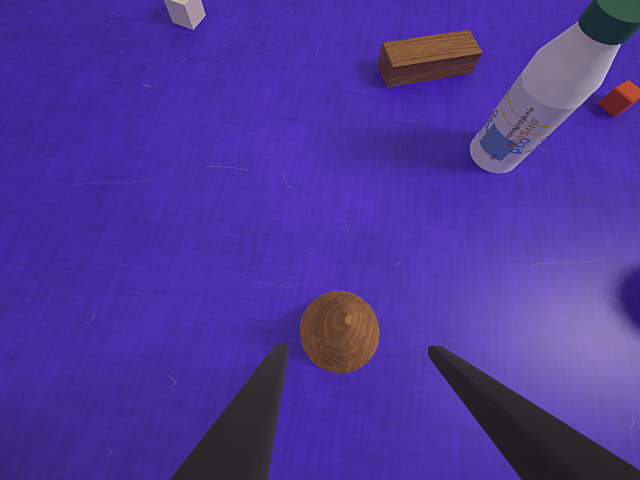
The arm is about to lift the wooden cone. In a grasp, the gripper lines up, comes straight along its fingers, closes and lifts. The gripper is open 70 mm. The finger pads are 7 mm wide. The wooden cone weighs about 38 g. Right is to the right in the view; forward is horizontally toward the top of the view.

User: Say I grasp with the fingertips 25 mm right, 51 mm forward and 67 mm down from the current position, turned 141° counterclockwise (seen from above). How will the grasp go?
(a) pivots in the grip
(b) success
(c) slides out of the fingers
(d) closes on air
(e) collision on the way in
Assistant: d
